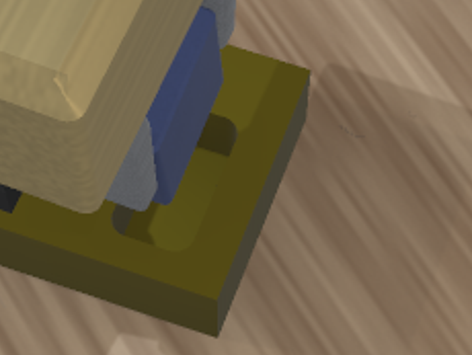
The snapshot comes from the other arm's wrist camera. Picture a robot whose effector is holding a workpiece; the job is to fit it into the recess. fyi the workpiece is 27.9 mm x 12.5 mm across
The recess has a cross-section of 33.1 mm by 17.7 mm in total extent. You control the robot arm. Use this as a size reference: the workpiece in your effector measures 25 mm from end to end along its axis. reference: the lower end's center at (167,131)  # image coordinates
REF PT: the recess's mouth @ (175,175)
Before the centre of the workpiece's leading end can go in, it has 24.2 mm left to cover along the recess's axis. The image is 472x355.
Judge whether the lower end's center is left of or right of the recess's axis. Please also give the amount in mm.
left, 0.9 mm

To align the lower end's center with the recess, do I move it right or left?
right

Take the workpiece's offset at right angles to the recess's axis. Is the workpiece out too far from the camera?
No

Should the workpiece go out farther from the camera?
Yes

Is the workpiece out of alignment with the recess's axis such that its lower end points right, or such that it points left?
right

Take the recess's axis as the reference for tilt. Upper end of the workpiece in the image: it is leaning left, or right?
left

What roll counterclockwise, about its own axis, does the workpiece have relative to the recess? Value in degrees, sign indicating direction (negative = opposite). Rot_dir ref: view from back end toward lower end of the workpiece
-2.1

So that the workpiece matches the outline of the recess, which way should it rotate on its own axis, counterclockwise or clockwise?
counterclockwise

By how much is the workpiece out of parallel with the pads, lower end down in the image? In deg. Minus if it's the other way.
-9.4

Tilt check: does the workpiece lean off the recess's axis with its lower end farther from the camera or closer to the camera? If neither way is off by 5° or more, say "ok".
farther
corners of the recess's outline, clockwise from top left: (163,97), (243,123), (186,256), (105,229)
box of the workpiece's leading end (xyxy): [113, 59, 221, 204]
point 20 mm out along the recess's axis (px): (171,120)
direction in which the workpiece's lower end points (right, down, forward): [0.06, 0.17, 0.98]
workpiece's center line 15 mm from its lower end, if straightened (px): (163,83)
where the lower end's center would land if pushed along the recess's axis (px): (172,197)
